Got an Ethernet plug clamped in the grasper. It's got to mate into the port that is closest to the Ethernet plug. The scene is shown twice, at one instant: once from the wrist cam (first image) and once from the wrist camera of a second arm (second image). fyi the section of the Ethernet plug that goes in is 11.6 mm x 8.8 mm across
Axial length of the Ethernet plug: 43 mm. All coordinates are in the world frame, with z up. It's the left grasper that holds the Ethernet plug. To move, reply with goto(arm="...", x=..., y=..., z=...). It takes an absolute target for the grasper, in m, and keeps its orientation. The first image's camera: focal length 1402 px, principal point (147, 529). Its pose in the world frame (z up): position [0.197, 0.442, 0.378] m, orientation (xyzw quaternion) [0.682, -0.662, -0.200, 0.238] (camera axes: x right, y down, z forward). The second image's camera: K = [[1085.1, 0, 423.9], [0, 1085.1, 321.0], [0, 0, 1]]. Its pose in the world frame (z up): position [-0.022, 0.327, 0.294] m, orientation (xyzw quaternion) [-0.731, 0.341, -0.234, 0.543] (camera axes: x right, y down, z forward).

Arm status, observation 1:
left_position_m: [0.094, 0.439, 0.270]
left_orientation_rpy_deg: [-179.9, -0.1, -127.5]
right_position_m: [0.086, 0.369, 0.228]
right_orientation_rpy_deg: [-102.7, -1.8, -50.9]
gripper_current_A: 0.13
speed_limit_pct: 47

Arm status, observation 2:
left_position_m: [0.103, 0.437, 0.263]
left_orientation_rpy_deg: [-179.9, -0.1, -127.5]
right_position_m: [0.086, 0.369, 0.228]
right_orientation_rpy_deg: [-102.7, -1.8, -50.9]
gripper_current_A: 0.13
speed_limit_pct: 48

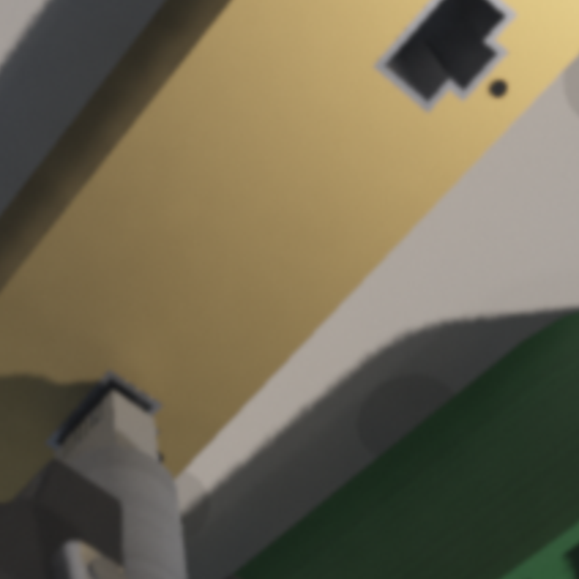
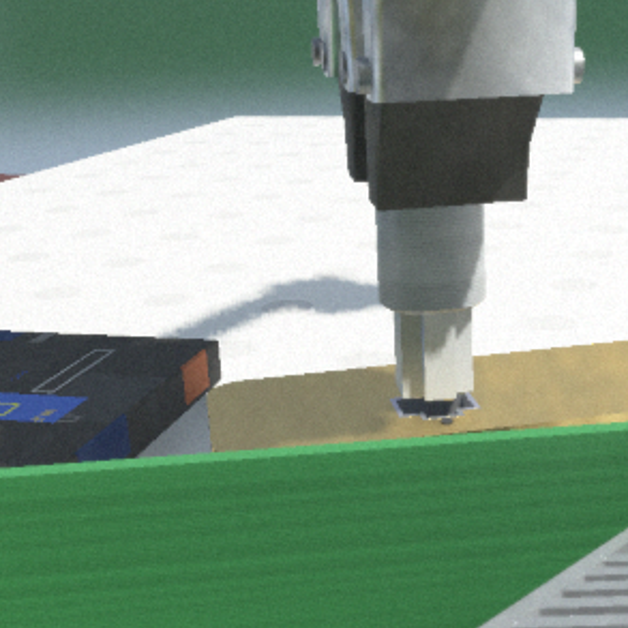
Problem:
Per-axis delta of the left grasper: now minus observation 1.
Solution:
[0.009, -0.002, -0.007]
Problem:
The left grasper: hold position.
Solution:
goto(arm="left", x=0.103, y=0.437, z=0.263)
